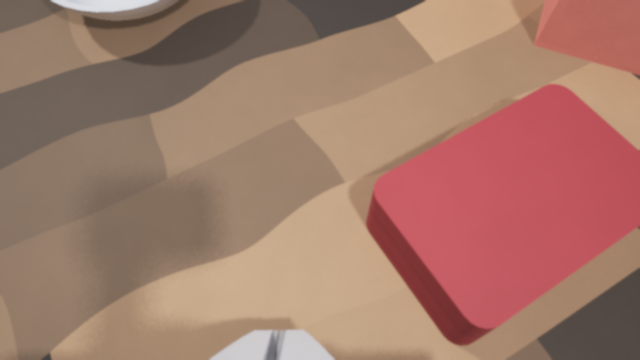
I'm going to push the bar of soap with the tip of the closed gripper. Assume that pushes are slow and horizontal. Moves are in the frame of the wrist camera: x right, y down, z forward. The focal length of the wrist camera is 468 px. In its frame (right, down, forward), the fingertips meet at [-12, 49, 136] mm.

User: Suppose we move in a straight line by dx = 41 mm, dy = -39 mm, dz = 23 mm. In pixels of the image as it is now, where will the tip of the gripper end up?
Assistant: [406, 210]

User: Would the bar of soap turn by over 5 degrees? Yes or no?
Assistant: Yes

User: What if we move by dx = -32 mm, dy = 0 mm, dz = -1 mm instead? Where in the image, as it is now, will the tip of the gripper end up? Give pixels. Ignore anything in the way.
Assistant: [170, 350]
